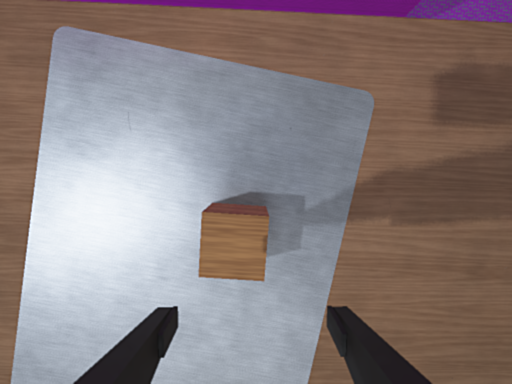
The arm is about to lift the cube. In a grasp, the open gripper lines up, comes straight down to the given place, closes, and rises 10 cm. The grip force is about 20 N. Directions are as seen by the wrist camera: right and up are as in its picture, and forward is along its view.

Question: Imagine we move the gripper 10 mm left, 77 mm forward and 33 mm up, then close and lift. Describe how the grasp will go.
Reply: It's held firmly, and lifts cleanly.

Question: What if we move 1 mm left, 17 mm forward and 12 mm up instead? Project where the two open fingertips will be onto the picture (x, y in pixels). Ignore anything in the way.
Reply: [186, 276] and [314, 276]

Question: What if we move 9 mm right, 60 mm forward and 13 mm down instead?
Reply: [219, 292] and [315, 292]

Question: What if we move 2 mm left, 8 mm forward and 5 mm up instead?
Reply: [180, 297] and [318, 296]

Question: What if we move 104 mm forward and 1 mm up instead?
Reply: [216, 255] and [292, 255]

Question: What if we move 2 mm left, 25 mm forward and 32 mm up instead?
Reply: [189, 232] and [309, 232]

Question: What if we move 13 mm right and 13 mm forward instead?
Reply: [213, 302] and [344, 302]

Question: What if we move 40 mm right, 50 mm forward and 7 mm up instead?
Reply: [266, 266] and [368, 266]
